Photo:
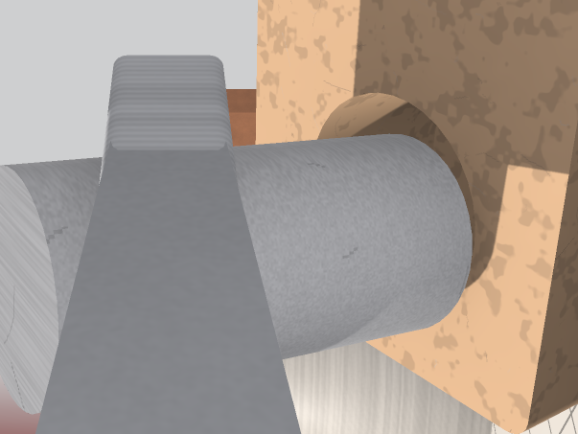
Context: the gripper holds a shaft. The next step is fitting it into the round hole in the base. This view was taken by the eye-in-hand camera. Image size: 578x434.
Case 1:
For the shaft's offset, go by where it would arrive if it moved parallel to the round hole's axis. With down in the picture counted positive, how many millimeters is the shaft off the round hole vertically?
4 mm

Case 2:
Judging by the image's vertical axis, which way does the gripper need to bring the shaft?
Up

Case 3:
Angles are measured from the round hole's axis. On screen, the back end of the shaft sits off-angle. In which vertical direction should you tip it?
Down

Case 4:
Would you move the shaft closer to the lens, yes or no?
No

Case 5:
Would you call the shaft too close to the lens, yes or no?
Yes

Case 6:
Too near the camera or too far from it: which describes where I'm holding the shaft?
Too near the camera.
